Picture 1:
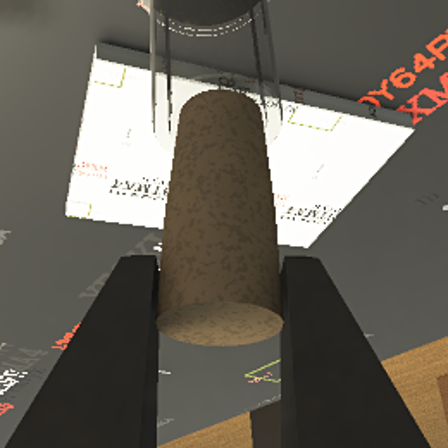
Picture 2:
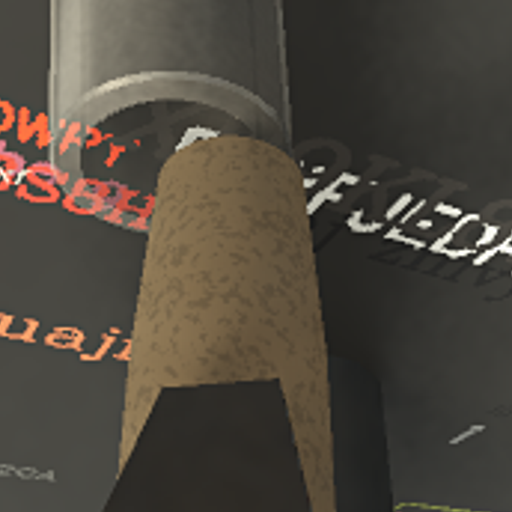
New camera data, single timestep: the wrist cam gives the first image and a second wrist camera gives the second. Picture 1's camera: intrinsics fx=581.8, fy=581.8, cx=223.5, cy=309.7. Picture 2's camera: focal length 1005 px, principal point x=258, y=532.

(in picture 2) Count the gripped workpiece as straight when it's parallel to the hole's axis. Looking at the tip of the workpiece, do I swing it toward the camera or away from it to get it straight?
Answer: Toward

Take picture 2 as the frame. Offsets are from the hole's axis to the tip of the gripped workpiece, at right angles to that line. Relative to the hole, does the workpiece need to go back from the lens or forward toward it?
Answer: Back from the lens, 0.7 mm.

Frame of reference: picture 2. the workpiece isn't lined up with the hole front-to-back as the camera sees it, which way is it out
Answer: forward, toward the camera

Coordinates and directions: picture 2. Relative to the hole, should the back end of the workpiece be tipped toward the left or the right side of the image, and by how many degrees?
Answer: Toward the right side, 3 degrees

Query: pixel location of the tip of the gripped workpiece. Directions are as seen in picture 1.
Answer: x=221, y=119

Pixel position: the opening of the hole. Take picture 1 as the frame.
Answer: x=218, y=126

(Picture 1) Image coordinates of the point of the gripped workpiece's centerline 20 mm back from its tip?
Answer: x=220, y=231

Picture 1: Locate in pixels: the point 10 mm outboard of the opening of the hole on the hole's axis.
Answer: x=222, y=174

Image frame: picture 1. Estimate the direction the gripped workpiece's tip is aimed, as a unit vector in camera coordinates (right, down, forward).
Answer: [0.00, -0.93, 0.37]

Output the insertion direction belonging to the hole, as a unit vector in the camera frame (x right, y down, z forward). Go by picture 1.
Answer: [-0.07, -0.91, 0.41]

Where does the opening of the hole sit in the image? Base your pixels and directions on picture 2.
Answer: x=172, y=165

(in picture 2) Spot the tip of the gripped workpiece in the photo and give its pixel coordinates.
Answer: x=231, y=189

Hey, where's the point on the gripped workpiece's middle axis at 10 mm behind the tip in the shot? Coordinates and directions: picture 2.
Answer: x=229, y=283

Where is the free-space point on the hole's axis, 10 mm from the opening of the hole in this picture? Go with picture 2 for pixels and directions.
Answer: x=175, y=261

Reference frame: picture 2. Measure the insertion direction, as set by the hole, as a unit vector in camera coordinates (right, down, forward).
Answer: [-0.06, -0.95, 0.31]

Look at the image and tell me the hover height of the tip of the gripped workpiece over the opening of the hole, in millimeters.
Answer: 3.3

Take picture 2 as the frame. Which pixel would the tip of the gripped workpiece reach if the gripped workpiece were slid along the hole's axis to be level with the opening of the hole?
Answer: x=229, y=158

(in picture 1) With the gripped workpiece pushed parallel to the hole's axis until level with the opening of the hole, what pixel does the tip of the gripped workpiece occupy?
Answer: x=219, y=102

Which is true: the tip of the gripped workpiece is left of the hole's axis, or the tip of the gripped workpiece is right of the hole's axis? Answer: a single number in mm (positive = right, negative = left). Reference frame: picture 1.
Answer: 0.6
